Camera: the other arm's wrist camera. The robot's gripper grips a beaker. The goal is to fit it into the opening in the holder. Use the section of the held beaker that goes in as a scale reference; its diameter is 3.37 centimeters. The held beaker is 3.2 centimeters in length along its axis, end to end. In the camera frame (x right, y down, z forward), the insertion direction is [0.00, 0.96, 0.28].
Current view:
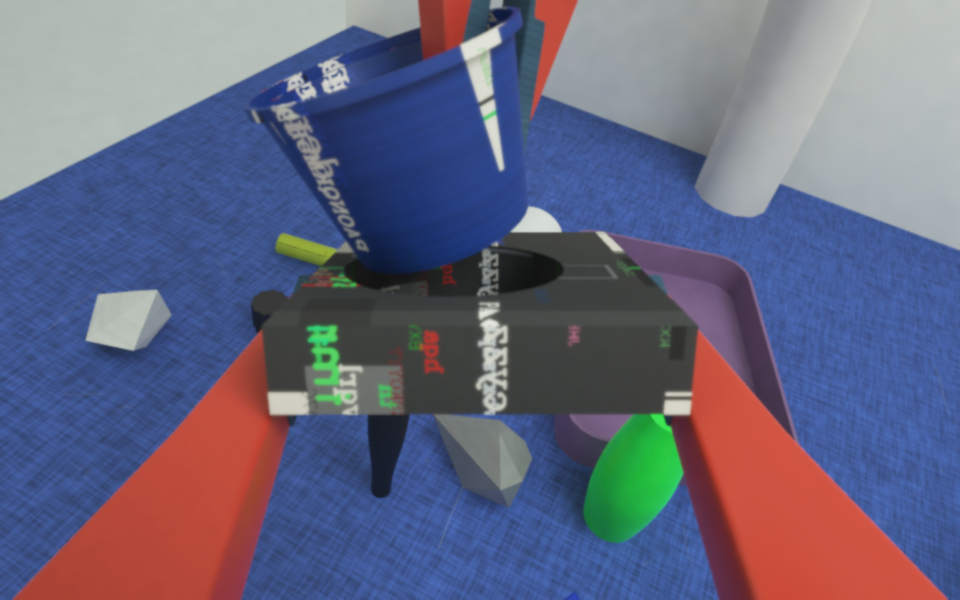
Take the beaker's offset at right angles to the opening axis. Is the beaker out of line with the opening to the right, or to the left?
left
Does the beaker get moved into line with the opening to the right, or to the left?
right
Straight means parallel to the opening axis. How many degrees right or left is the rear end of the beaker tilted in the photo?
18° left.
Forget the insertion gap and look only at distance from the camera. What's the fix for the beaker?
Move it toward the camera.
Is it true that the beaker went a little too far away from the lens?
Yes
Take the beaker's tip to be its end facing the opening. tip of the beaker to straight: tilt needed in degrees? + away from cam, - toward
-13°
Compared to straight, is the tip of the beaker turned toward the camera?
No
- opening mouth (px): (454, 266)
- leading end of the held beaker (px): (443, 227)
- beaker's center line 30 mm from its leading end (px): (386, 70)
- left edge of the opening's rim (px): (344, 267)
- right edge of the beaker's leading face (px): (527, 201)
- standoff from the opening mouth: 7.1 mm
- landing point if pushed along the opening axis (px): (443, 263)
